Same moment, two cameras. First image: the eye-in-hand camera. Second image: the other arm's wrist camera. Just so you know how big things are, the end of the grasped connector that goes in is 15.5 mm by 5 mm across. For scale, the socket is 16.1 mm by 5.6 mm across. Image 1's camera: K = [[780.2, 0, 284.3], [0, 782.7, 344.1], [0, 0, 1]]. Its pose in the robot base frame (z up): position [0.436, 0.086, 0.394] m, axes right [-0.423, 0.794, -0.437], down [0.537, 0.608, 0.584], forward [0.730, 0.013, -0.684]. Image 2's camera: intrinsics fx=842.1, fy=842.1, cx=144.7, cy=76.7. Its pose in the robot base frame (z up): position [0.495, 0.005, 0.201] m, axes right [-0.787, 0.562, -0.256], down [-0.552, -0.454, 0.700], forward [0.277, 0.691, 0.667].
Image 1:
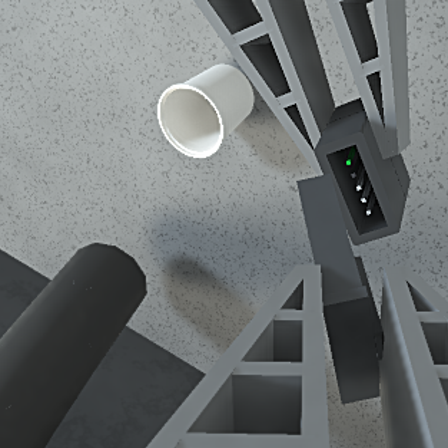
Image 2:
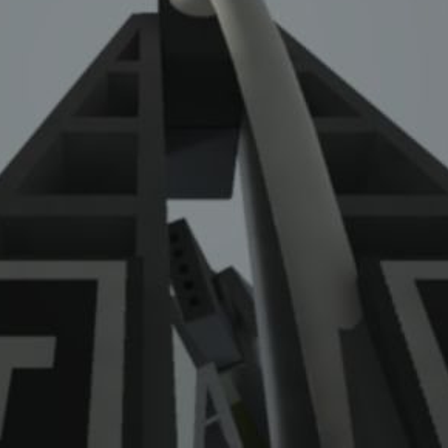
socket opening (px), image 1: (357, 191)
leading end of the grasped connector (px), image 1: (321, 220)
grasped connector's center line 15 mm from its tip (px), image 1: (336, 280)
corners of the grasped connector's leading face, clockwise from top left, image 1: (296, 179), (329, 172), (344, 257), (313, 264)
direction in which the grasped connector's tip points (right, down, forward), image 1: [-0.10, -0.66, 0.74]
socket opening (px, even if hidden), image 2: (192, 139)
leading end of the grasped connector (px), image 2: (183, 269)
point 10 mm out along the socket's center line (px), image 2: (189, 187)
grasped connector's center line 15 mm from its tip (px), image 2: (201, 298)
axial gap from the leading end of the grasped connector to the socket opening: 22.4 mm
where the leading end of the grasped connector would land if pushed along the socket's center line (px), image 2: (189, 170)
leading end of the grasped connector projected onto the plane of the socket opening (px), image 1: (343, 166)
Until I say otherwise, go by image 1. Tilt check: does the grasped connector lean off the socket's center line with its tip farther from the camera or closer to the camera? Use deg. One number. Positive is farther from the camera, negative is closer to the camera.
-2.1
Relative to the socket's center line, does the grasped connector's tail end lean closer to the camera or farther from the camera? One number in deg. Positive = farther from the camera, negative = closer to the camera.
2.1
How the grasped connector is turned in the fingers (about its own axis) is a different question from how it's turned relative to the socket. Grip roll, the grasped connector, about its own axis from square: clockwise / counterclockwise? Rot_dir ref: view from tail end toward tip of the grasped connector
counterclockwise
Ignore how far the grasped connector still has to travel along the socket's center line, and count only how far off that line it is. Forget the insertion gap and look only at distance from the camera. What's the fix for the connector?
Move it away from the camera.
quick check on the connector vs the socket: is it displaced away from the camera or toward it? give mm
toward the camera, 3.5 mm
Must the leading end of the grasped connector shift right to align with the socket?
yes
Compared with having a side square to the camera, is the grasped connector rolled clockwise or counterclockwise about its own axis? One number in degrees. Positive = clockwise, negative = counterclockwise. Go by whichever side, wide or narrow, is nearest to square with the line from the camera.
2.8
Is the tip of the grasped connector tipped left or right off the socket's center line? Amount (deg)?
19.5° left
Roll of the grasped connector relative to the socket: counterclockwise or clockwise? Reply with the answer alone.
clockwise
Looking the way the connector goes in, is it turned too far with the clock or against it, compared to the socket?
With it
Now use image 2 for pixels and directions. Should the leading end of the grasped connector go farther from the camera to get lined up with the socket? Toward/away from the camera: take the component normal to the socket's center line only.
yes
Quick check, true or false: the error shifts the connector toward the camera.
True
